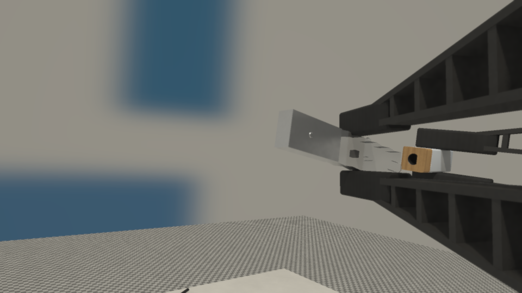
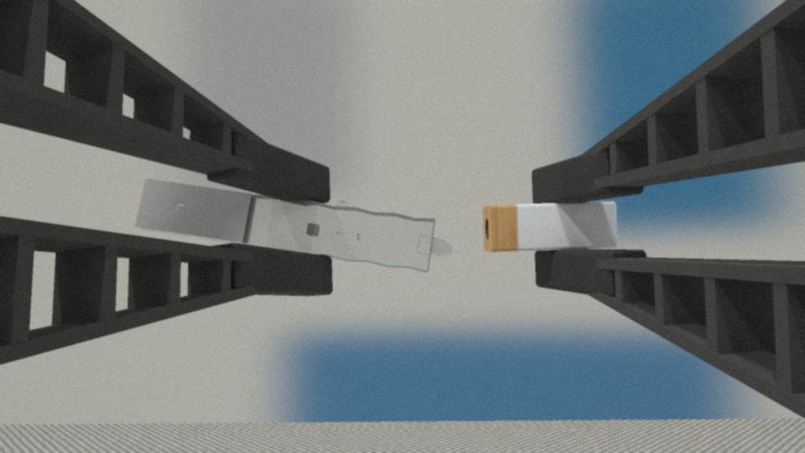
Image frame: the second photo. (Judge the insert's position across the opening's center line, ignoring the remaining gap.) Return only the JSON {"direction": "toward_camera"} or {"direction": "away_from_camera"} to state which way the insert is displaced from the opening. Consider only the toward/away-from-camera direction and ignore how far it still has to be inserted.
{"direction": "away_from_camera"}
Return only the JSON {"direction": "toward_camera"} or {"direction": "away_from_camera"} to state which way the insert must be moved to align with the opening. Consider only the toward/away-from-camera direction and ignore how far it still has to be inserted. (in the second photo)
{"direction": "toward_camera"}
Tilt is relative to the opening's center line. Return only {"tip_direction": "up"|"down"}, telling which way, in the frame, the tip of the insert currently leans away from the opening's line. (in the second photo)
{"tip_direction": "down"}
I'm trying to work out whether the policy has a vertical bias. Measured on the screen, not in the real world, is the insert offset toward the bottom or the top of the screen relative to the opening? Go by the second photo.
Bottom
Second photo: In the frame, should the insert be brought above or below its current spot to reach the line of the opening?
Above
